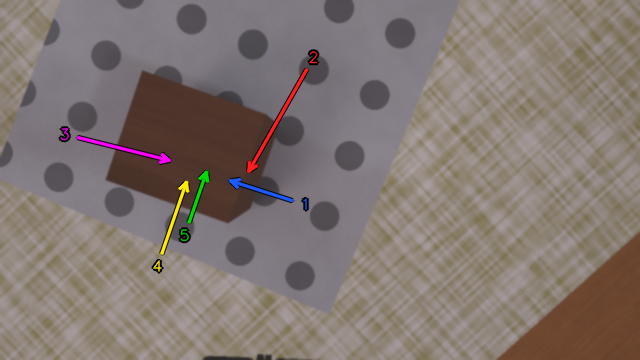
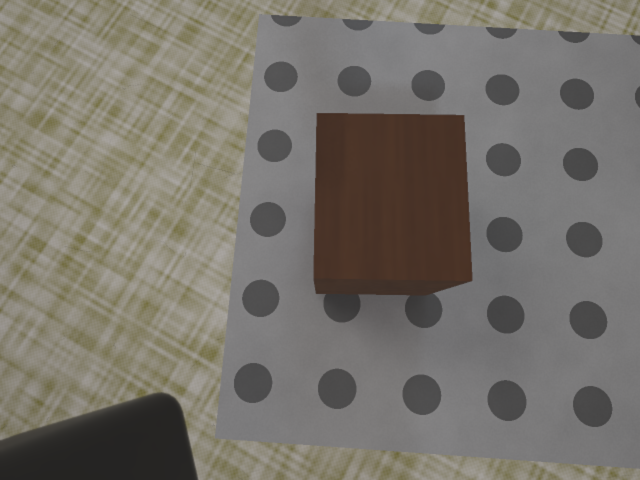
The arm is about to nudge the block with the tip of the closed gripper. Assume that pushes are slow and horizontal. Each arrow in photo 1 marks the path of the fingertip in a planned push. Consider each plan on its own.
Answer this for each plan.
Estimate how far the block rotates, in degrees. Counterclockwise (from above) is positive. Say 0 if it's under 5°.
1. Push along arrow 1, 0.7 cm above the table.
-23
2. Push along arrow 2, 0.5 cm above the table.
-57
